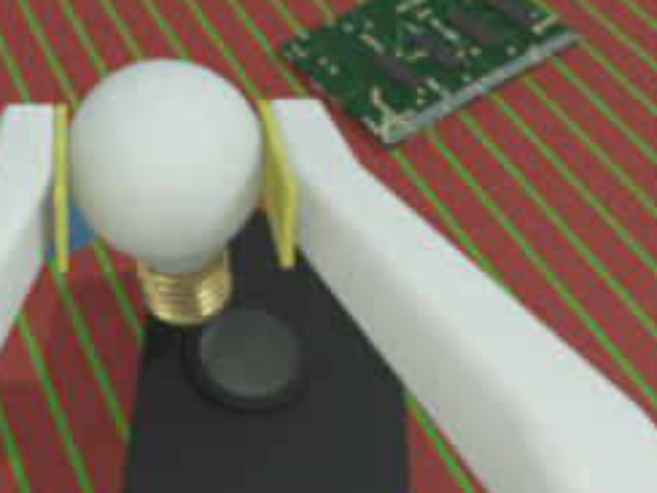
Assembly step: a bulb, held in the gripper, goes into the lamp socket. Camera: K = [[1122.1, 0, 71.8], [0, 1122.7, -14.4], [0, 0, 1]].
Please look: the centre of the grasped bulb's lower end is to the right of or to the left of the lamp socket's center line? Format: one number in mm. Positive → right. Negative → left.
-12.2

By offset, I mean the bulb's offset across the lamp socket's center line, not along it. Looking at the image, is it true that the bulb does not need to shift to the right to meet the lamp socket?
No

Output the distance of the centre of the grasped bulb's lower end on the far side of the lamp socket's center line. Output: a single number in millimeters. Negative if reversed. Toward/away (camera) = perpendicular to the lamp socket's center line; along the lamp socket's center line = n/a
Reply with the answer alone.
7.1

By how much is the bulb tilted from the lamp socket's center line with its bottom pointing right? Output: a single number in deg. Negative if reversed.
6

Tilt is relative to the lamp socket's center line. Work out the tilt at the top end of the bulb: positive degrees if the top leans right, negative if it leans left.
-6°

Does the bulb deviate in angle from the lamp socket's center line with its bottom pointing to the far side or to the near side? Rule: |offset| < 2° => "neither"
neither

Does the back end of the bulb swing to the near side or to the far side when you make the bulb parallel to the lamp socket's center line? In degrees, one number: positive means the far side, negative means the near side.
1

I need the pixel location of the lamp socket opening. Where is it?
[249, 350]

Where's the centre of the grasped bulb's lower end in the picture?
[186, 288]

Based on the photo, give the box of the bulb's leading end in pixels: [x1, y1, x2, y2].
[146, 254, 227, 324]

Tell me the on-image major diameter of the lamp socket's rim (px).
100 px

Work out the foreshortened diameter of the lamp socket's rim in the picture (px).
85 px

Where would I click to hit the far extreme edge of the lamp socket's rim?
[250, 309]

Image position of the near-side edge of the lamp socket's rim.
[247, 395]

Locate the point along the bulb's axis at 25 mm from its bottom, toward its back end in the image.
[172, 205]

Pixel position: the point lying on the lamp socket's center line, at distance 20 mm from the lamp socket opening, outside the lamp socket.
[254, 287]

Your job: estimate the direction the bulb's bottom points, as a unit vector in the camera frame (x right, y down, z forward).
[0.17, 0.75, 0.64]

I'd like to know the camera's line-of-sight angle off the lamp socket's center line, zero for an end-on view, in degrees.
32°

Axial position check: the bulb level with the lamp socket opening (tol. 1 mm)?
no

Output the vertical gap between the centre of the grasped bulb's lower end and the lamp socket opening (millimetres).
7.7 mm

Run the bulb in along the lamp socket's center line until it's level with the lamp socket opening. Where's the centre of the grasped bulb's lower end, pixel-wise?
[186, 312]
